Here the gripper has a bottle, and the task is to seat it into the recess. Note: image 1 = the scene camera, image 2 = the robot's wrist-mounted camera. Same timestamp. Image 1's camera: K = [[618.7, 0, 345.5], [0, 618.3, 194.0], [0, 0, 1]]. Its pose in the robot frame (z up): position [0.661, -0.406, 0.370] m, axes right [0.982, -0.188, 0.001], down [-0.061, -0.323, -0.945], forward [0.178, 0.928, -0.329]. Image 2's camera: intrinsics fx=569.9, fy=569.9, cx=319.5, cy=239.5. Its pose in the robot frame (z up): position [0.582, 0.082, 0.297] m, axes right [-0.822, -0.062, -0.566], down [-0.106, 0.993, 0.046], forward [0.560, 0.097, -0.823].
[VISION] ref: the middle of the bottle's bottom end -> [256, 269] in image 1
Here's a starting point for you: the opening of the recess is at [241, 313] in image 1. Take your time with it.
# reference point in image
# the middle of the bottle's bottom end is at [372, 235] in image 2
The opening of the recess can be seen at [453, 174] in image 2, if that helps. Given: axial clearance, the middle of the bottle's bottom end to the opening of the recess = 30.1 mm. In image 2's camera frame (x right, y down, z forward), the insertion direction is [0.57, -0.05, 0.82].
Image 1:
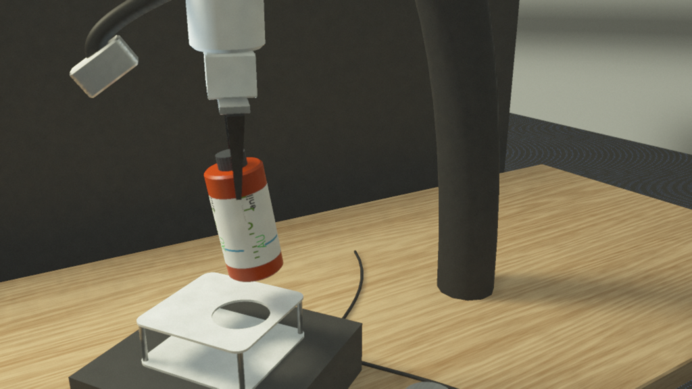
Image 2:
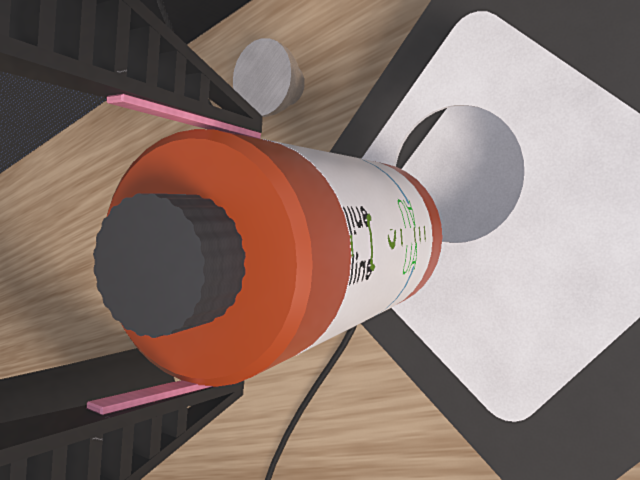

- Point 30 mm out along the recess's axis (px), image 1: [239, 282]
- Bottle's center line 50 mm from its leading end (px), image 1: [244, 218]
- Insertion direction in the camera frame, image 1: [0.00, 0.94, 0.33]
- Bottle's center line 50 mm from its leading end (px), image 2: [305, 244]
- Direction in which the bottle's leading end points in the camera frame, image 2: [0.43, -0.05, 0.90]
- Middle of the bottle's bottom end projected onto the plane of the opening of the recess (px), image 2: [410, 232]
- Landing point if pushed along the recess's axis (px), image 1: [257, 299]
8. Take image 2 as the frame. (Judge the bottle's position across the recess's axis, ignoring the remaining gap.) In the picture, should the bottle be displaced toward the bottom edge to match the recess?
No
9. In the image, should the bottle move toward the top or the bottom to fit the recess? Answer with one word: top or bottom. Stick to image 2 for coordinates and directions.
top
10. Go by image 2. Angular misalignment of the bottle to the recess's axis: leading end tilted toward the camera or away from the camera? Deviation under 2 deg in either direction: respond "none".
Away
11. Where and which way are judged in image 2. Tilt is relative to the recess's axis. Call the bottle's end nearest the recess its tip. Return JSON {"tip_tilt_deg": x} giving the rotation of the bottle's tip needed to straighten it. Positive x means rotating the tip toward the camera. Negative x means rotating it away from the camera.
{"tip_tilt_deg": 9}
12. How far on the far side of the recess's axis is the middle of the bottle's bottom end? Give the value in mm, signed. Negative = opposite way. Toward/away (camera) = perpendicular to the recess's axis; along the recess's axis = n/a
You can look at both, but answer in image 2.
17.0
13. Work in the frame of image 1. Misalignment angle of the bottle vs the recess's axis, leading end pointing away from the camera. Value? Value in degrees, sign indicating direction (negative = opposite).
1
